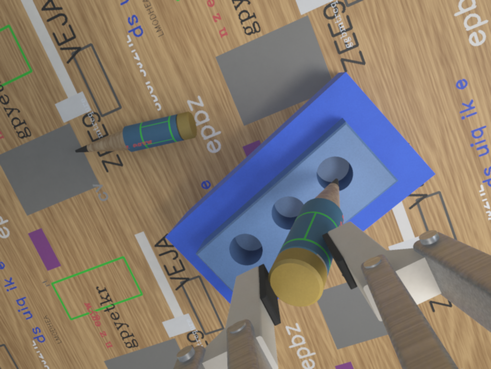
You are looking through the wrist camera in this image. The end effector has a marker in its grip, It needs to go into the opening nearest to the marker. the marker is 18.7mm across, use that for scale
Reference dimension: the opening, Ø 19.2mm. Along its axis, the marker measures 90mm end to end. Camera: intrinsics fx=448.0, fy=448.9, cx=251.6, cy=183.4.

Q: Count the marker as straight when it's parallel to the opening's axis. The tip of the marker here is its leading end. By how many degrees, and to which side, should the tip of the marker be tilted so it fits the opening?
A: 12° to the left
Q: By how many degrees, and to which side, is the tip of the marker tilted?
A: 12° to the right
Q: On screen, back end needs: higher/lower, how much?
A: Higher, 10°
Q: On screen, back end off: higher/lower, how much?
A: Lower, 10°
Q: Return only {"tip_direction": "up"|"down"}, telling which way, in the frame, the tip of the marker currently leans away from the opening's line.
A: {"tip_direction": "up"}
